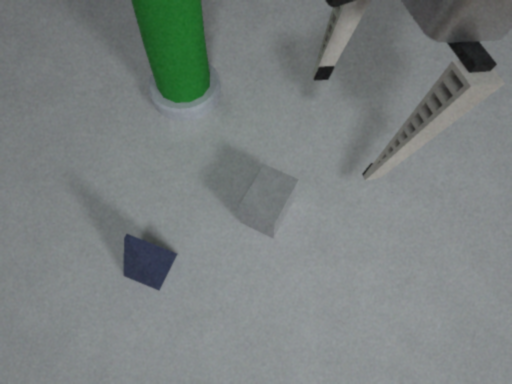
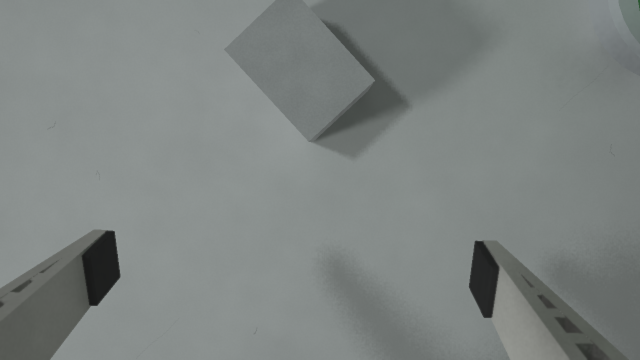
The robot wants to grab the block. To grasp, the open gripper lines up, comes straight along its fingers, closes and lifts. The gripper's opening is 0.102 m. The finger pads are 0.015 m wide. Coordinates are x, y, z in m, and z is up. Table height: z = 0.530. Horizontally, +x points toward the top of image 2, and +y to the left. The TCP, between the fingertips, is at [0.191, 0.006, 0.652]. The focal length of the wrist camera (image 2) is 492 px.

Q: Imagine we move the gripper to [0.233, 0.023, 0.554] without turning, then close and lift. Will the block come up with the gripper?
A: No

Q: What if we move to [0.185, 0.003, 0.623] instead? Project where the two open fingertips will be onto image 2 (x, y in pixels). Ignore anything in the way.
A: [162, 255] and [455, 263]

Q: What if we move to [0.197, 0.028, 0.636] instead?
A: [72, 226] and [387, 235]

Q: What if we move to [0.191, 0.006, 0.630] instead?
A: [146, 239] and [452, 248]

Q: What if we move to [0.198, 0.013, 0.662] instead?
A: [76, 236] and [456, 246]

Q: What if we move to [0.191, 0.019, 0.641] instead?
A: [90, 246] and [417, 255]

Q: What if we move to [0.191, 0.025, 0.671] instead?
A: [10, 270] and [416, 282]

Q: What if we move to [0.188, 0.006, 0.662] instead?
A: [102, 274] and [481, 285]
